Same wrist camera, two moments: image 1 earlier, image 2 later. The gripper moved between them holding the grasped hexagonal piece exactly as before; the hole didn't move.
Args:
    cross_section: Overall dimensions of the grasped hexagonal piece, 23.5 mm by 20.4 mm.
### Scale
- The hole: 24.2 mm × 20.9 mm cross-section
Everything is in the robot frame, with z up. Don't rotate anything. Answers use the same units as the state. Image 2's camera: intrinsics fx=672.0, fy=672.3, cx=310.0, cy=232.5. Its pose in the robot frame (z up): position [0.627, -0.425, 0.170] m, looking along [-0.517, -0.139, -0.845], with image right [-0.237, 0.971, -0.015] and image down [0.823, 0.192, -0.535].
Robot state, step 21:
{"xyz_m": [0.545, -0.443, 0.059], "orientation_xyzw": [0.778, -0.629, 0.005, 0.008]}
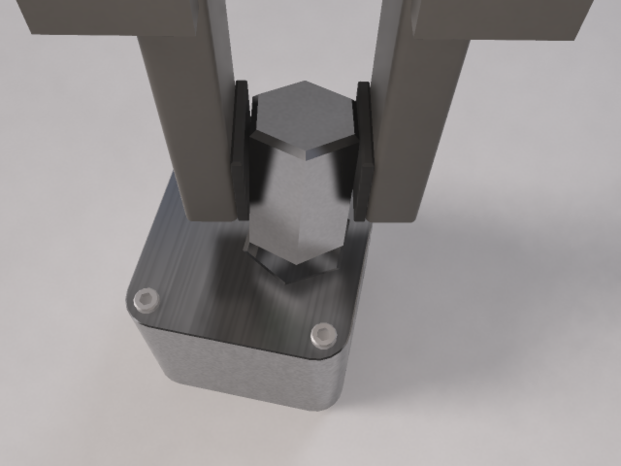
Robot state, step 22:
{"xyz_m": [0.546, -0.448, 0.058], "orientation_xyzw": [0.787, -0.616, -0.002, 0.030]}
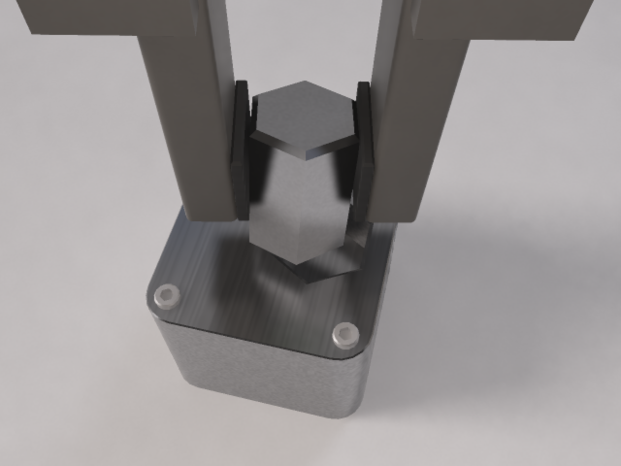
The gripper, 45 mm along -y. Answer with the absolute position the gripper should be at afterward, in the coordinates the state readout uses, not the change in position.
[0.546, -0.493, 0.058]
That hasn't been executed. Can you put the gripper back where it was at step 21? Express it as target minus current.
[-0.001, 0.005, 0.001]
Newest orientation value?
[0.787, -0.616, -0.002, 0.030]
